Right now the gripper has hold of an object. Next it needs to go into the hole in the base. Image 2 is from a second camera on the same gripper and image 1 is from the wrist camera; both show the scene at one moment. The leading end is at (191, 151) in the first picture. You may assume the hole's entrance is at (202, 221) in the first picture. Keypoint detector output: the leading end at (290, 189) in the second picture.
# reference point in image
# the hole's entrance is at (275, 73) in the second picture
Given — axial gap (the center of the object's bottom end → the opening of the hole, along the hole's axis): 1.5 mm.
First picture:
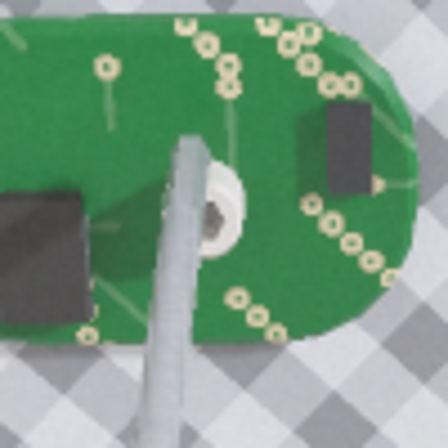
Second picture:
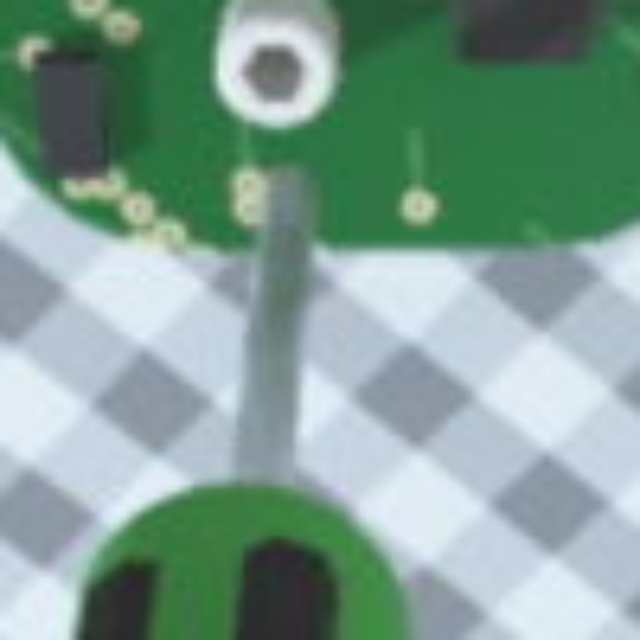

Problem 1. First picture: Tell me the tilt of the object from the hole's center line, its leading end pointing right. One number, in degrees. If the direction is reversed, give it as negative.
1
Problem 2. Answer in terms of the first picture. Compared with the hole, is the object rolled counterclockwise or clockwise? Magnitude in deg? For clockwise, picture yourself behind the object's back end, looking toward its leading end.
Unclear from this view: somewhere between 3 degrees clockwise and 25 degrees counterclockwise. I'd look again from closer, or from another side.
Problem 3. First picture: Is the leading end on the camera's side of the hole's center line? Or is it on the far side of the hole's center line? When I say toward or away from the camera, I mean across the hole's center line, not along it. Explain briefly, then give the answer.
The first picture: leading end at (191, 151), hole at (202, 221)
The second picture: leading end at (290, 189), hole at (275, 73)
Let g be the gap along the axis, d the offset away from the first picture's camera, and s the offset to the right in the first picture
s ≈ -1.4 mm
In the first picture it looks -5.0 mm out along the axis: 0.37 g + 0.93 d + 0.01 s = -5.0
In the second picture it looks 6.0 mm out along the axis: 0.44 g - 0.9 d + 0.04 s = 6.0
Solving: g = 1.5 mm, d = -6.0 mm
Answer: camera's side
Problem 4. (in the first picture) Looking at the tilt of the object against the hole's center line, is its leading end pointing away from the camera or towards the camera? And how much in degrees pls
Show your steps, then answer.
If it were straight, the object would be seen about 20° from end-on
It's seen about 30° from end-on
Its back end leans 30 - 20 = 10° away from the camera, so its leading end points towards the camera
Answer: towards, 10 degrees
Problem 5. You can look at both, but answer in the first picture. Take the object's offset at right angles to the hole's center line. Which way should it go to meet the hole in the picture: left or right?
Right
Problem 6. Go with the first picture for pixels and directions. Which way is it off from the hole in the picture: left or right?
Left
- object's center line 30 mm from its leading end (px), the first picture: (163, 375)
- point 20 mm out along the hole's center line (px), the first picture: (192, 326)
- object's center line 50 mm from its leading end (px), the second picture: (253, 550)
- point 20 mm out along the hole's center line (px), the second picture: (251, 252)
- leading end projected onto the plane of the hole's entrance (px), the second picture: (292, 176)
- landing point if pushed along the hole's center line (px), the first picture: (192, 143)
